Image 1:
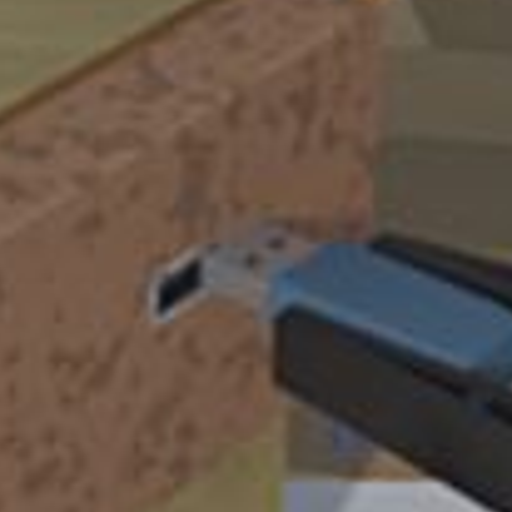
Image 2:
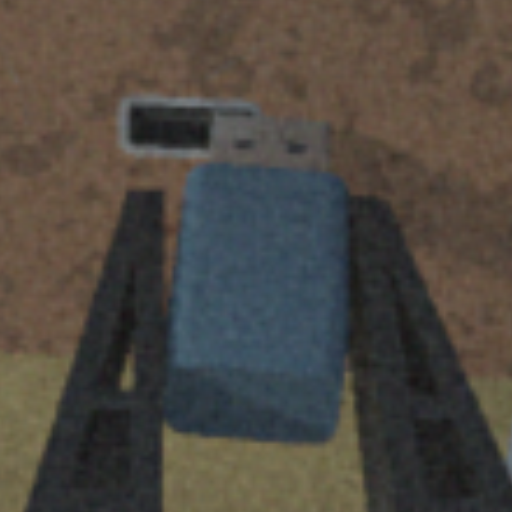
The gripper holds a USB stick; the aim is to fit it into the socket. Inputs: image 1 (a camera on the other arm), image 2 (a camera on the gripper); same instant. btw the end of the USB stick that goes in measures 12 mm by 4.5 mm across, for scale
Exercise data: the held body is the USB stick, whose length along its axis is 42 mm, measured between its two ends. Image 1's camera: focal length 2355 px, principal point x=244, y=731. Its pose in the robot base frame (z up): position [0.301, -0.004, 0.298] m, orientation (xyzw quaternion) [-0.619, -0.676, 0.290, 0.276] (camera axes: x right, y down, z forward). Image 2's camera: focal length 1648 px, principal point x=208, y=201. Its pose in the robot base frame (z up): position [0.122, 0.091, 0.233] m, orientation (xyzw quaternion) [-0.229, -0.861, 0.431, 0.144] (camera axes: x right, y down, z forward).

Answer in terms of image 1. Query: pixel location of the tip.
x=230, y=252
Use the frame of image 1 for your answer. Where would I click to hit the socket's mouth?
x=187, y=279
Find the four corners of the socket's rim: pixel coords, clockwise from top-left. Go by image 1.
x=155, y=283, x=218, y=240, x=218, y=276, x=155, y=319
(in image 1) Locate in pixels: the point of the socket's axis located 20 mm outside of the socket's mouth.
x=315, y=334
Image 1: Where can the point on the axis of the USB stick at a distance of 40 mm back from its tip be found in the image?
x=485, y=366
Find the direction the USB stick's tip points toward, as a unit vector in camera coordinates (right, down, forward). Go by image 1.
[-0.77, -0.44, 0.47]
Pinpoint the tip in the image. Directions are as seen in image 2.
x=270, y=134
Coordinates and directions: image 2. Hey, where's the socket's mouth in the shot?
x=190, y=128
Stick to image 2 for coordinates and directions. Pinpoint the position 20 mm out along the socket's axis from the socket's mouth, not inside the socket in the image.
x=183, y=244
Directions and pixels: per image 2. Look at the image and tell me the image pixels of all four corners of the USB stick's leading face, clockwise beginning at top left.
x=214, y=111, x=330, y=120, x=326, y=156, x=212, y=147
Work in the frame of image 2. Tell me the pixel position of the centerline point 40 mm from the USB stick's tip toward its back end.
x=252, y=391
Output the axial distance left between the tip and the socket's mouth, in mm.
0.4 mm
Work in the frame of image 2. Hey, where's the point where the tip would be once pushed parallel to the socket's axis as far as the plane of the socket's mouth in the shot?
x=270, y=131
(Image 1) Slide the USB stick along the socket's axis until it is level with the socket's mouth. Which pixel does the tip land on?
x=228, y=251
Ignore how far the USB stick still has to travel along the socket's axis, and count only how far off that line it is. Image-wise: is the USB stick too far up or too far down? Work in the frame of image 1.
Too far up
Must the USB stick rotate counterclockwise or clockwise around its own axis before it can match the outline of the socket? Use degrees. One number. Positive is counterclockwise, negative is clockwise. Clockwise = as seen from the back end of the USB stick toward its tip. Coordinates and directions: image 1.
0
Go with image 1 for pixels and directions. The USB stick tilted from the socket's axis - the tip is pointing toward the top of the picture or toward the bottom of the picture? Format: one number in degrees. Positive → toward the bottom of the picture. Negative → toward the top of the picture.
-1
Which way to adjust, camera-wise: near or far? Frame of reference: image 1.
Near.
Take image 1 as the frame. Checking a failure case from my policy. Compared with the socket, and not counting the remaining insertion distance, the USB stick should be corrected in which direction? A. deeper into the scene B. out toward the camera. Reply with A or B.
B
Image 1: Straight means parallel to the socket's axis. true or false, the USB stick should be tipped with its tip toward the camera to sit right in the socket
true
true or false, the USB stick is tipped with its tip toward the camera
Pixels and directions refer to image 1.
false
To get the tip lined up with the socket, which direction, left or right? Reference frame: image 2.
left
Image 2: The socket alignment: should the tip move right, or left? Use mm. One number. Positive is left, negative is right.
+8.4
